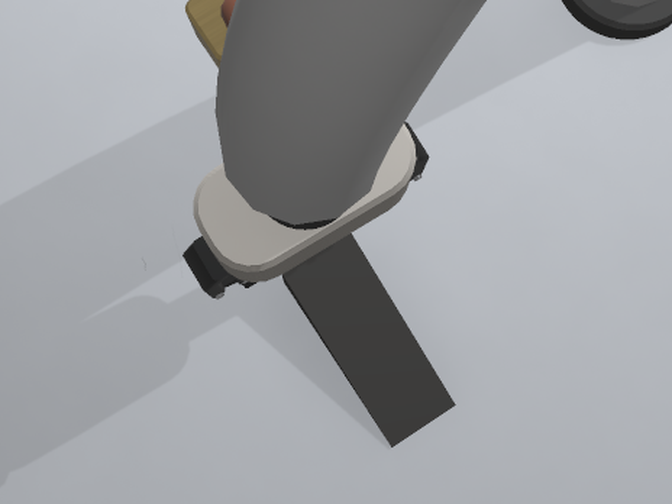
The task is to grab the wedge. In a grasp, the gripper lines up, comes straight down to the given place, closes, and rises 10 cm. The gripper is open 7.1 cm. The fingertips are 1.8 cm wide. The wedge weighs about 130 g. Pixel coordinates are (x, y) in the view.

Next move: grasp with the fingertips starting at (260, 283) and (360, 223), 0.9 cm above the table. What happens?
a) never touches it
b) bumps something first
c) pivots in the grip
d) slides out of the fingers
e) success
e
